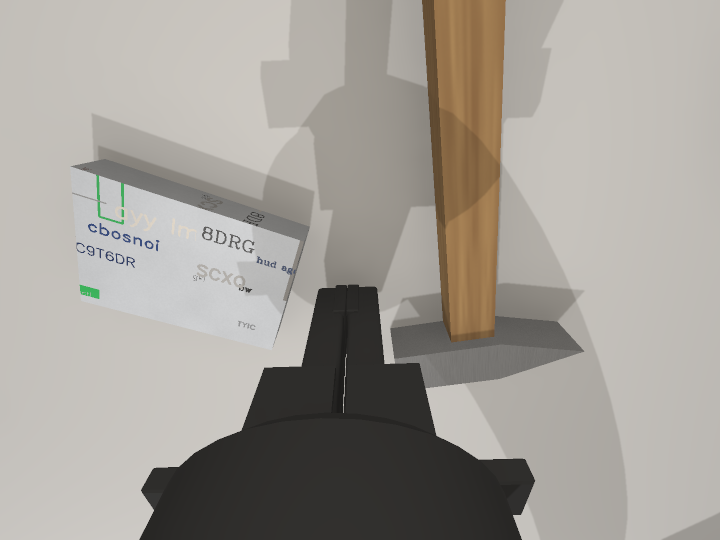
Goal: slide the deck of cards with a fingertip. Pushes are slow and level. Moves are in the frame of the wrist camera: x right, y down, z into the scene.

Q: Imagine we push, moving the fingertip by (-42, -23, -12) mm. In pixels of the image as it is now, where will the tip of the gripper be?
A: (255, 258)

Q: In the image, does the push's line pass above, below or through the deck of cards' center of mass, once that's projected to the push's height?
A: Above it

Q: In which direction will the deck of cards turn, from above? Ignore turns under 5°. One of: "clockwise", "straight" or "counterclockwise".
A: counterclockwise
